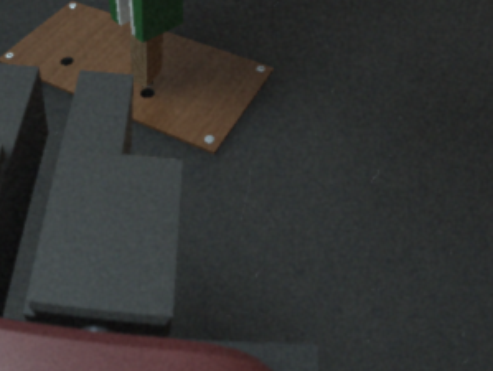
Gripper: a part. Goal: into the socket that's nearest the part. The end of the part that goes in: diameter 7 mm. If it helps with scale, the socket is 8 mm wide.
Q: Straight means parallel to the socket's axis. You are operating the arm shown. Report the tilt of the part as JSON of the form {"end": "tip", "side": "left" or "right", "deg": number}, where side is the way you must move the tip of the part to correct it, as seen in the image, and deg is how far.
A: {"end": "tip", "side": "right", "deg": 3}
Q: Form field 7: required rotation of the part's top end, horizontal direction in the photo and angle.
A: Left, 3°
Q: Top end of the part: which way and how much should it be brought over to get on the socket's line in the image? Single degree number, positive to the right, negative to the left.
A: -3°
